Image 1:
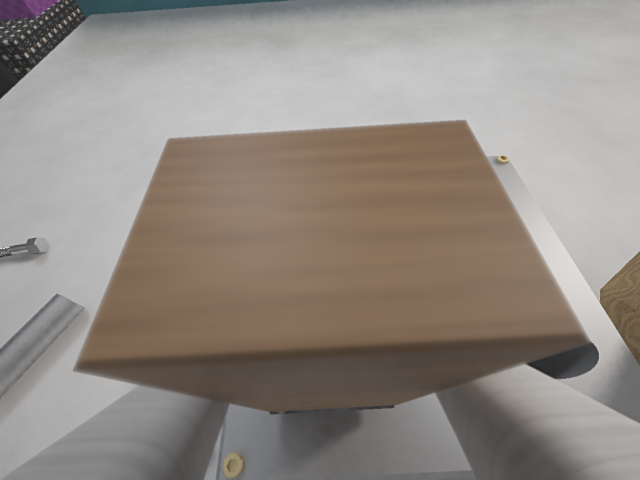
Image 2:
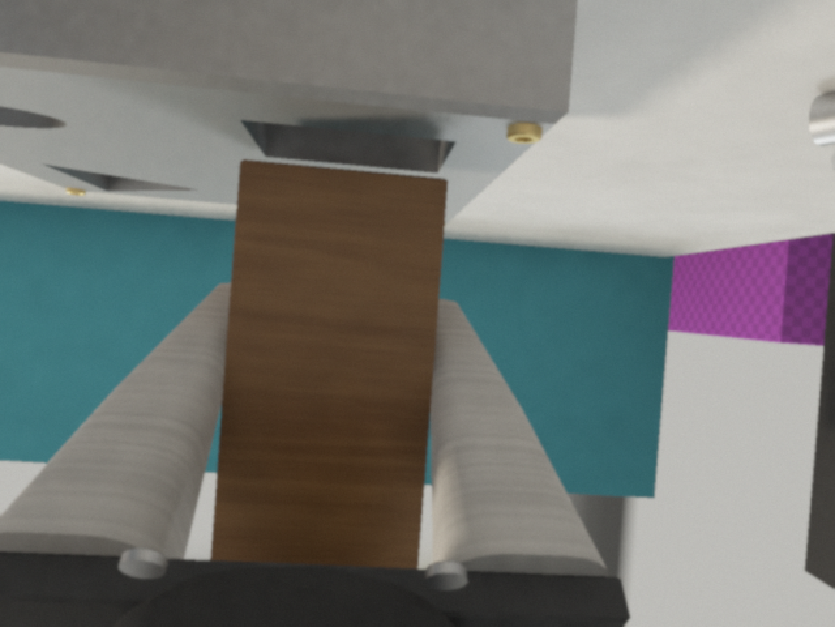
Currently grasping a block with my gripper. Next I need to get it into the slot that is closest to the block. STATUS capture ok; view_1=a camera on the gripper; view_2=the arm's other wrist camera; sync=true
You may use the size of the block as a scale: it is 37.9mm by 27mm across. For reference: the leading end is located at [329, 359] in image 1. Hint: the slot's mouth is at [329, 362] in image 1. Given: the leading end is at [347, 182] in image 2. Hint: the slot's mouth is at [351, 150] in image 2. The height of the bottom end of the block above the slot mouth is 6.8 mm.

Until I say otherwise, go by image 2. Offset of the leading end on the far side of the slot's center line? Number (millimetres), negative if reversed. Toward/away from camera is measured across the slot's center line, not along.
0
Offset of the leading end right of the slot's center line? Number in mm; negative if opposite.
0
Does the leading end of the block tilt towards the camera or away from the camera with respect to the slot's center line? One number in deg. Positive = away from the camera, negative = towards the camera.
0
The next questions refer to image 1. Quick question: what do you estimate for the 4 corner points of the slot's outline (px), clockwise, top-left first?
[273, 324], [379, 318], [394, 408], [269, 414]
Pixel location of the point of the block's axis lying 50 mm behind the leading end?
[326, 302]
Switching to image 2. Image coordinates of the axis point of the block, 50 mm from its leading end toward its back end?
[329, 426]
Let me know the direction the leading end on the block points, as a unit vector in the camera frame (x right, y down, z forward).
[0.08, -1.00, -0.01]
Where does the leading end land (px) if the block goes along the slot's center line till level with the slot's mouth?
[350, 149]
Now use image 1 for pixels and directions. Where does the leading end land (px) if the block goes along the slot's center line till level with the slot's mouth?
[329, 363]
